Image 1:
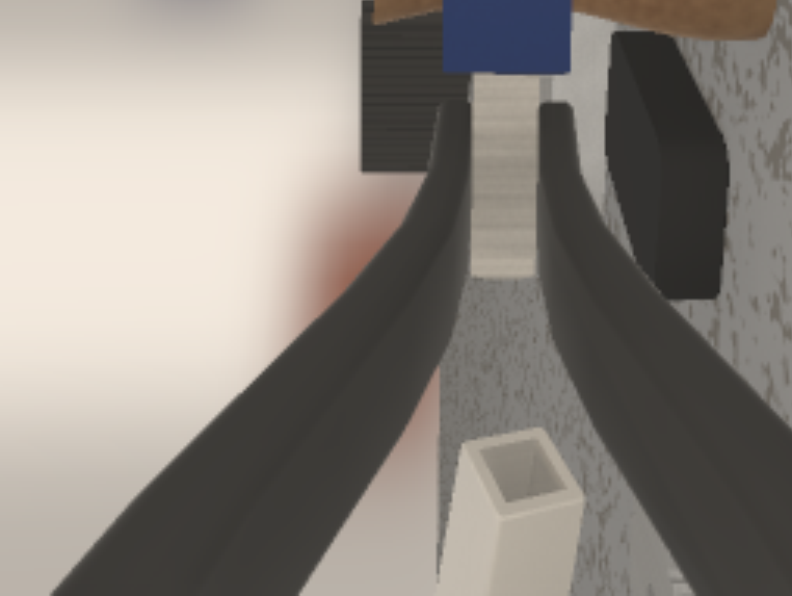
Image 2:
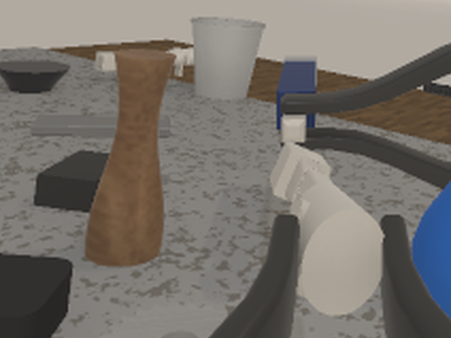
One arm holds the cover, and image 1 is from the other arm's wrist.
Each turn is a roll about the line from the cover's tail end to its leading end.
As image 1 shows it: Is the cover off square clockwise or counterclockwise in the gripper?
Counterclockwise
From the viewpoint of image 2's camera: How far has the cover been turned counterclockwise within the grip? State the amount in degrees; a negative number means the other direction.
-24
